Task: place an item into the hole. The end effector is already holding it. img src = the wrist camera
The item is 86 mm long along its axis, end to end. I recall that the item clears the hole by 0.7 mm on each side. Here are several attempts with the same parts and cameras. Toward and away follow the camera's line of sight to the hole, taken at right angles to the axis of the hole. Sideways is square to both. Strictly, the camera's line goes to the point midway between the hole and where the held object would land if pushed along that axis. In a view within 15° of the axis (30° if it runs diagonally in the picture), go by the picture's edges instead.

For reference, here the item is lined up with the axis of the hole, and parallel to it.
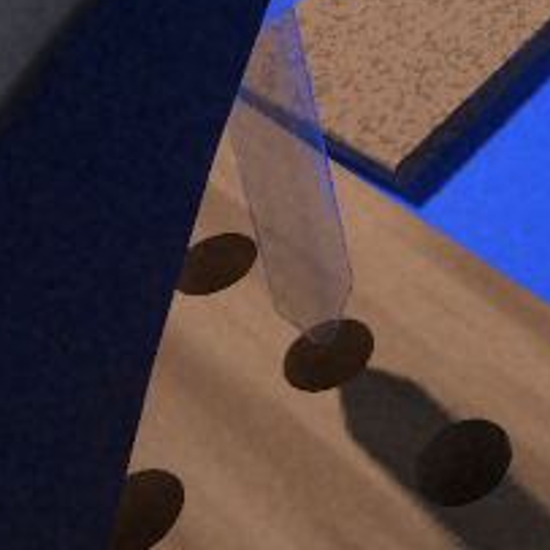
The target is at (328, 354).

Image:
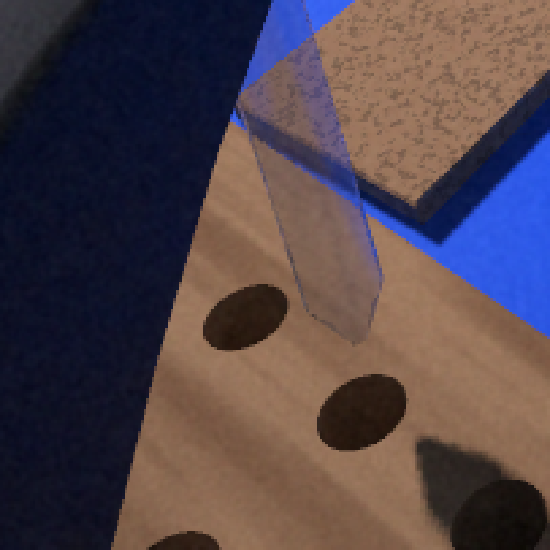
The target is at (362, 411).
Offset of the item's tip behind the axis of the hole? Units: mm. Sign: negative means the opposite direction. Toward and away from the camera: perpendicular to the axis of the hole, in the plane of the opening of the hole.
+1.9

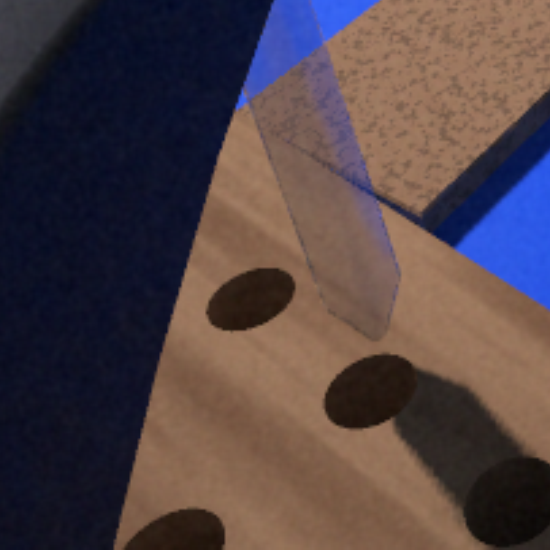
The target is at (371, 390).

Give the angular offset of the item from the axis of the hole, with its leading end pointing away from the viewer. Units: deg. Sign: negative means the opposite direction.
+1

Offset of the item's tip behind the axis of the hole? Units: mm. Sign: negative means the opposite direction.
+4.6

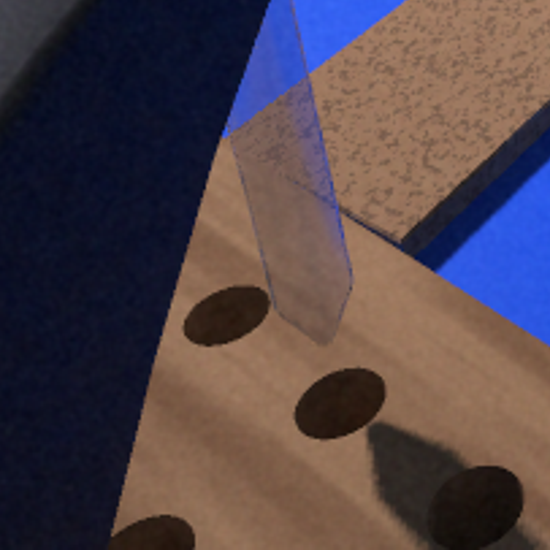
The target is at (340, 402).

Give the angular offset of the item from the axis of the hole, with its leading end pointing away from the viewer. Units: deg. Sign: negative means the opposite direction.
+4

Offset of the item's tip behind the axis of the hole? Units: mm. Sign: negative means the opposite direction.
+2.3

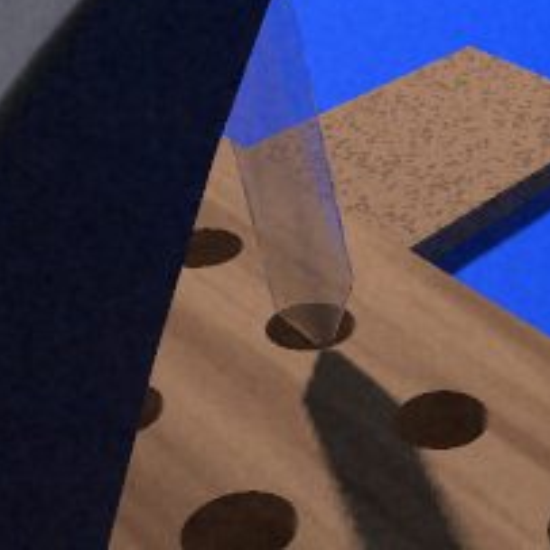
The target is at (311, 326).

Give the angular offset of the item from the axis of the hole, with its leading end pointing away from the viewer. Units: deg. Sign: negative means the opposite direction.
+16

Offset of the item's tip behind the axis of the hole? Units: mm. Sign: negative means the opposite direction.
-4.3

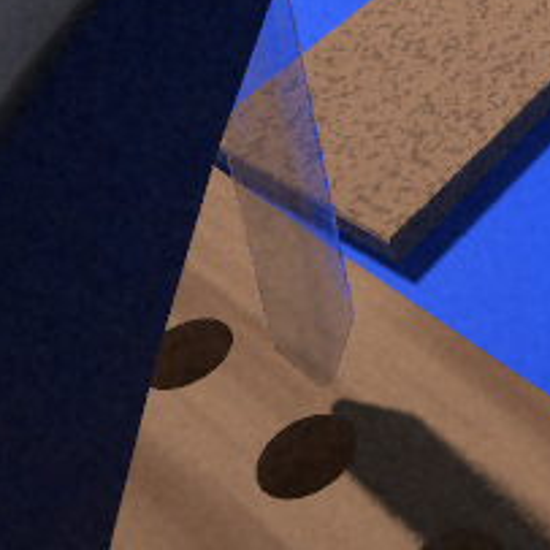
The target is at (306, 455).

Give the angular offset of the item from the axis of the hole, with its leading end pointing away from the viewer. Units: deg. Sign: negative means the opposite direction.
-3

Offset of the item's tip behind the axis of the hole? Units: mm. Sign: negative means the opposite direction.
+6.5

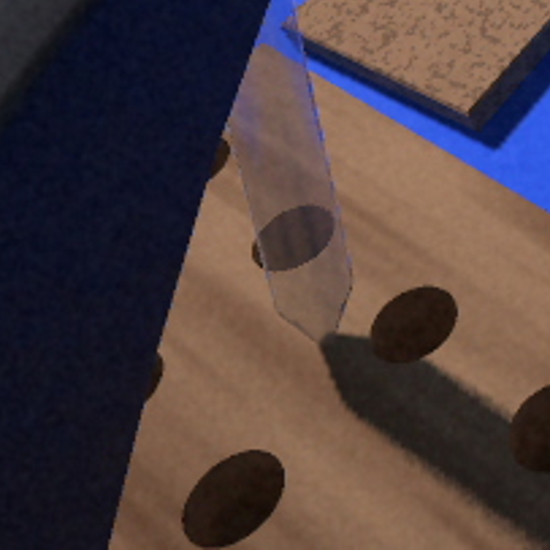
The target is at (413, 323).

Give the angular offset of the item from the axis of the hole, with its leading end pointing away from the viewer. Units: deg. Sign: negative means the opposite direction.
-2

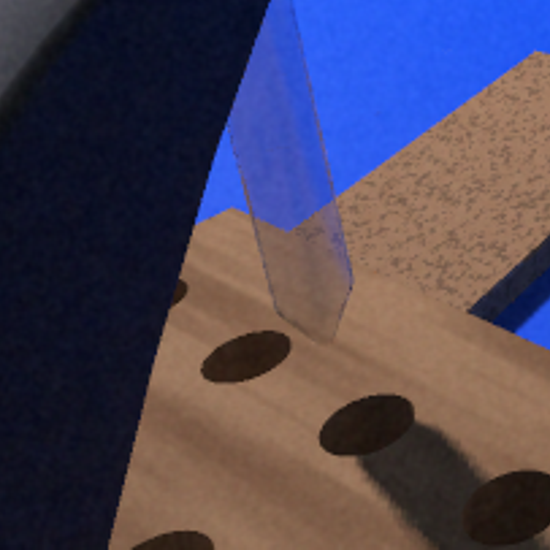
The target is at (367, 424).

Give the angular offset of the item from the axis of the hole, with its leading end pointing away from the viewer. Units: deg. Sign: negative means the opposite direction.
+15

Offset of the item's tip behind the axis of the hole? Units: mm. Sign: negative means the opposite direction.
+9.2
